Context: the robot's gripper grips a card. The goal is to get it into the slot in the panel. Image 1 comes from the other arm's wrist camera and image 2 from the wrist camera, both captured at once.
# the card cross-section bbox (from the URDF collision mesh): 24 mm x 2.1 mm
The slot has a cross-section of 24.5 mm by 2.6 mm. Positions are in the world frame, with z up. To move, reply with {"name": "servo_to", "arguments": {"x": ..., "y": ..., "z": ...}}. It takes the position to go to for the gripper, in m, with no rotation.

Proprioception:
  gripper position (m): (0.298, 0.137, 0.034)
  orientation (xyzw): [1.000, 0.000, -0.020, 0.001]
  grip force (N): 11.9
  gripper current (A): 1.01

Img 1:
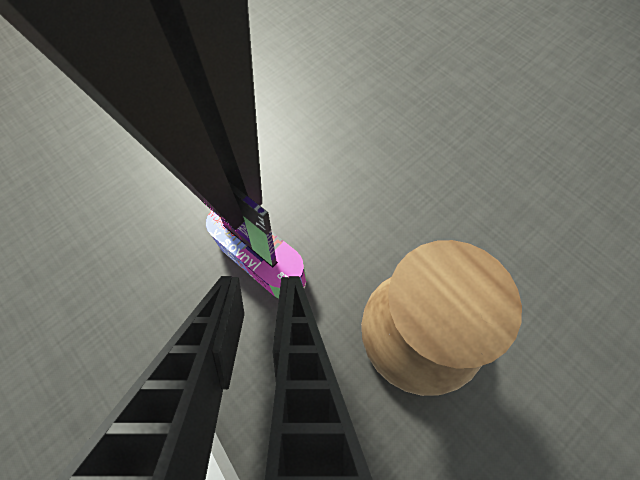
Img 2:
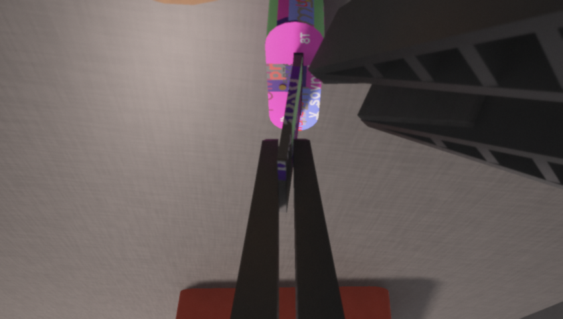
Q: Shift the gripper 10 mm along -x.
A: {"name": "servo_to", "arguments": {"x": 0.288, "y": 0.137, "z": 0.034}}

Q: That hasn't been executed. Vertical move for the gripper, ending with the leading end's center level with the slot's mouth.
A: {"name": "servo_to", "arguments": {"x": 0.298, "y": 0.137, "z": 0.034}}
